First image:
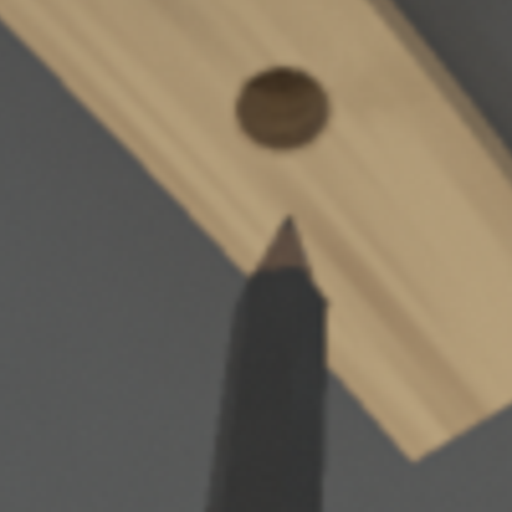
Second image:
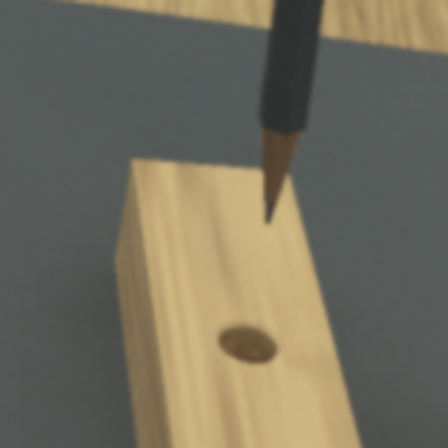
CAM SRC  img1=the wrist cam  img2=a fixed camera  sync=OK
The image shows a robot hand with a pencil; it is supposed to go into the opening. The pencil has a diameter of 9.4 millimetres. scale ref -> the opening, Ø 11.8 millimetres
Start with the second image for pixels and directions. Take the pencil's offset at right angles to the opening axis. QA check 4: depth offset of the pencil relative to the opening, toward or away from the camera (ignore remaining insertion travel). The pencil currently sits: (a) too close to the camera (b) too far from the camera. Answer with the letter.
a

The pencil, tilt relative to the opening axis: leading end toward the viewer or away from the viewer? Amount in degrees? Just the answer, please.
toward, 2.0°

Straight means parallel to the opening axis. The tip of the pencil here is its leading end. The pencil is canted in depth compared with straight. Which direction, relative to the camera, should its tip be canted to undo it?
Away from the camera

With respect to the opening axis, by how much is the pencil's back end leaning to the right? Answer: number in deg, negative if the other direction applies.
-3.5

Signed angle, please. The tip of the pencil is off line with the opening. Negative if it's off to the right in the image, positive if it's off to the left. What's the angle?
-3.5°
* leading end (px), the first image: (289, 218)
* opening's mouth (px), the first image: (283, 111)
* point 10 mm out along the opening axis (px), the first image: (285, 138)
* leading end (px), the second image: (267, 223)
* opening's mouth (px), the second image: (248, 341)
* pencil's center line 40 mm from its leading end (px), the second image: (293, 36)
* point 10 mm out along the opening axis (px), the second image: (257, 301)
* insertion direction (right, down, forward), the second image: [-0.09, 0.87, 0.48]
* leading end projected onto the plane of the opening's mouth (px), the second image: (241, 346)
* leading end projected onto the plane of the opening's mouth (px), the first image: (280, 128)

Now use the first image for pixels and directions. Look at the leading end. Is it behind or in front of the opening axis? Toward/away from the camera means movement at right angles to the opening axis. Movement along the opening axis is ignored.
behind
